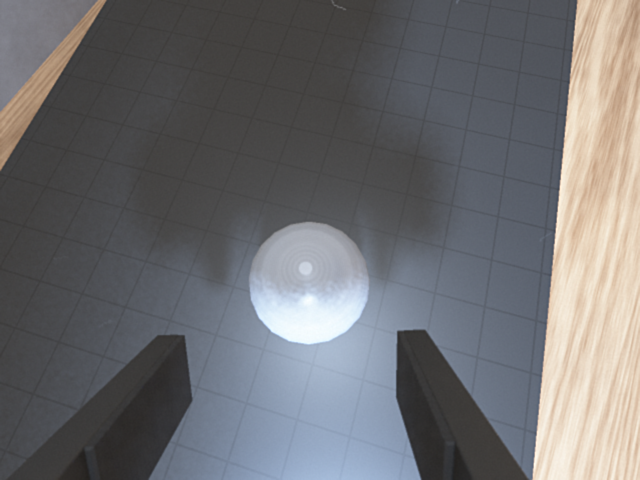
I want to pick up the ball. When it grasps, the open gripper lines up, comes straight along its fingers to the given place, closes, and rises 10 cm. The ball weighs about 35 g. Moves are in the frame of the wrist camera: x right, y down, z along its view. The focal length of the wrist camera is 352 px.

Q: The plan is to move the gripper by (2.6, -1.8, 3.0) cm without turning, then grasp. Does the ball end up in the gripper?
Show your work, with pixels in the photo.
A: Open fingertips: (285, 292) and (446, 288)
Their height above the table: 2.9 cm
Way in: a finger hits the ball at (279, 304).
Answer: No
